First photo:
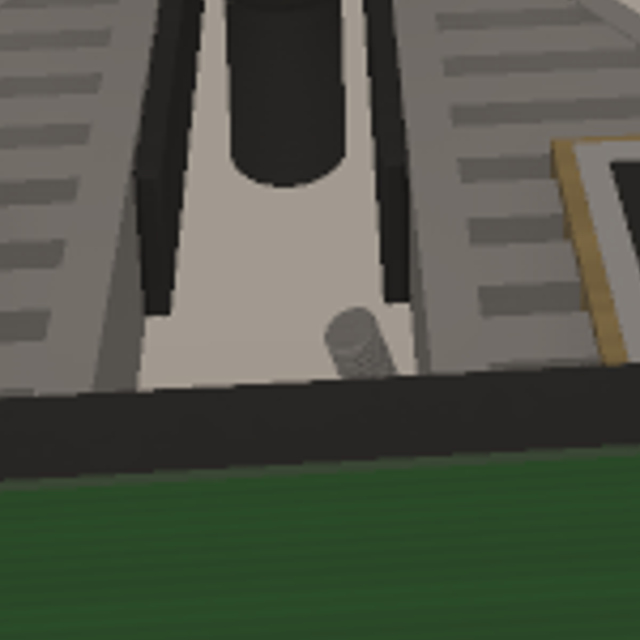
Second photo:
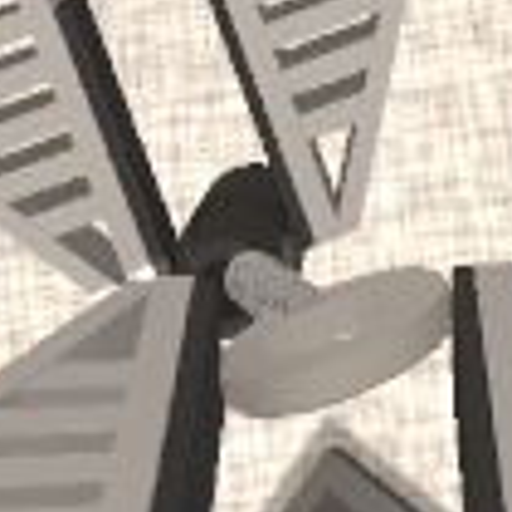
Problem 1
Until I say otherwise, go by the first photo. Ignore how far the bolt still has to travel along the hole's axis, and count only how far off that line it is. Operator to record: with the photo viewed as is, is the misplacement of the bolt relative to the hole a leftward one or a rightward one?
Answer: Rightward
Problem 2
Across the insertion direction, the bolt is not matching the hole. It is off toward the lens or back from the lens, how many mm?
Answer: Toward the lens, 2 mm.
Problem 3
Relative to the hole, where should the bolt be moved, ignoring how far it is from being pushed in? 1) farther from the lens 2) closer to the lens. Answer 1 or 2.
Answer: 1
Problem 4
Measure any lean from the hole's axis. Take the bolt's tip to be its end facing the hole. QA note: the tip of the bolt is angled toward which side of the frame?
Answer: Left
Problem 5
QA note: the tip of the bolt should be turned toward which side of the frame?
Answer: Right
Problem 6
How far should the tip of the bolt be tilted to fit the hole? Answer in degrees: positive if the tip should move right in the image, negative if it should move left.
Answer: +18°
